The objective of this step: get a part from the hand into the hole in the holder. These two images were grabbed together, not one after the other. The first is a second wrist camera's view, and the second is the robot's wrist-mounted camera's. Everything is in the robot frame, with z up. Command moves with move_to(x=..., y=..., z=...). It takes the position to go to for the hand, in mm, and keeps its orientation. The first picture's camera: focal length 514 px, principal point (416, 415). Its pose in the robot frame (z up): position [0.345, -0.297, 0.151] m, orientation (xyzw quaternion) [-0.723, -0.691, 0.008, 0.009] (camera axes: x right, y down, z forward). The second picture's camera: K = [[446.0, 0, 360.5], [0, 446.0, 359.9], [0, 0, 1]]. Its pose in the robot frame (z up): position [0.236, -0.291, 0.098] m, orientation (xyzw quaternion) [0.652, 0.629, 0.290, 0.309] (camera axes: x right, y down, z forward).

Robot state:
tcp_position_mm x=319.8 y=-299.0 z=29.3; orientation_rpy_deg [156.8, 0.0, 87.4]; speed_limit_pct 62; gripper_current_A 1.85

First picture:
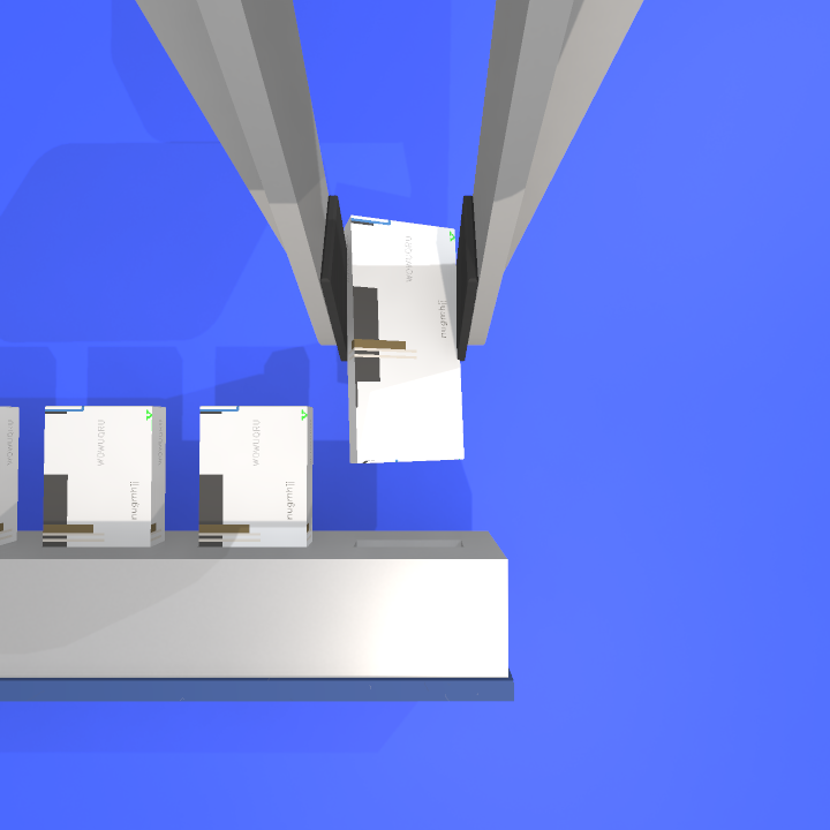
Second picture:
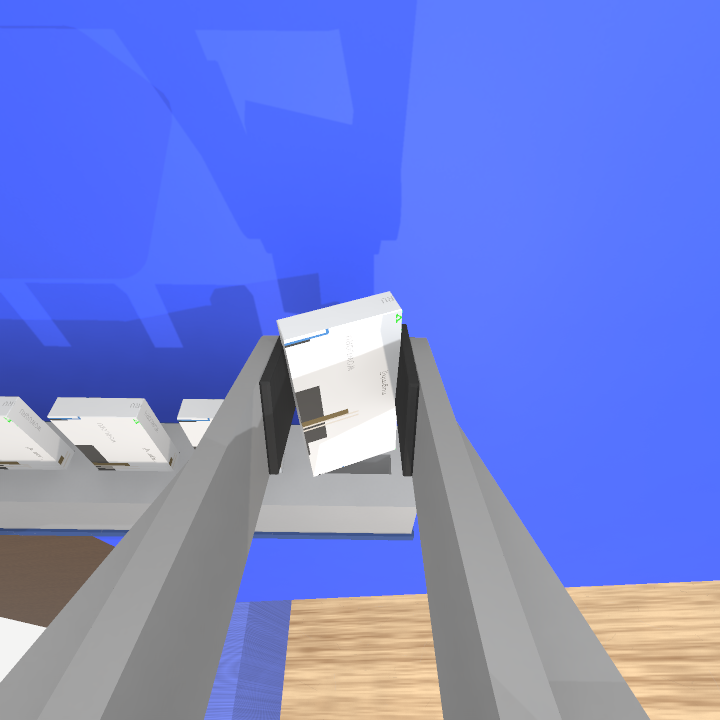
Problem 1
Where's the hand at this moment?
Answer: x=319.8 y=-299.0 z=29.3
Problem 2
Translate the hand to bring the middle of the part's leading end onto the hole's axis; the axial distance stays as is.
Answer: move_to(x=319.8, y=-298.9, z=22.6)
